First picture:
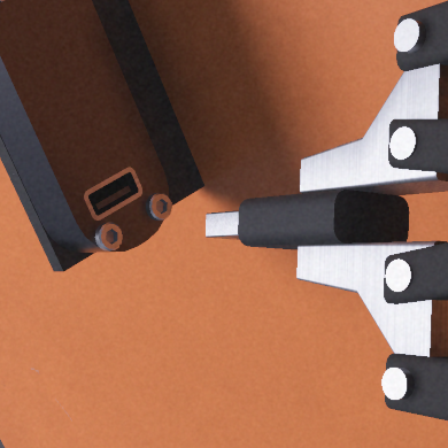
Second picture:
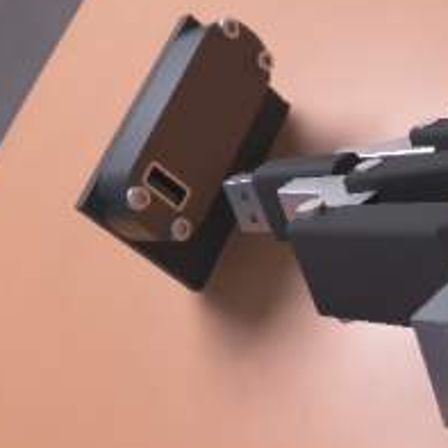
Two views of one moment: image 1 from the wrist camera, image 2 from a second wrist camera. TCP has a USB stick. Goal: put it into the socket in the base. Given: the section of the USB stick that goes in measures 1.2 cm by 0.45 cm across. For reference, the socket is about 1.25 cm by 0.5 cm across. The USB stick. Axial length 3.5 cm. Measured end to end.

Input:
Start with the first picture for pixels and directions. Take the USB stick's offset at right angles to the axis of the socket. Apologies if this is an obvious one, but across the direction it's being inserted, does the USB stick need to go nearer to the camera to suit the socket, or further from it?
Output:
nearer
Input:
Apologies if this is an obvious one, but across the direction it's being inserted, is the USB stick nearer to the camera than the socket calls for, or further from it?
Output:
further
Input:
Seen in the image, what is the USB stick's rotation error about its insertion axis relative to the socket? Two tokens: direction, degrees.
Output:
clockwise 30
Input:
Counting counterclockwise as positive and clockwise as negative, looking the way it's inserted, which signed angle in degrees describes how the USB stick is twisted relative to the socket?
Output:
-30°
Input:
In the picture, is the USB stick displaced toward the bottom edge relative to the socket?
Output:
Yes
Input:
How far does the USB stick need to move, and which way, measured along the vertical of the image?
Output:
8.9 mm toward the top
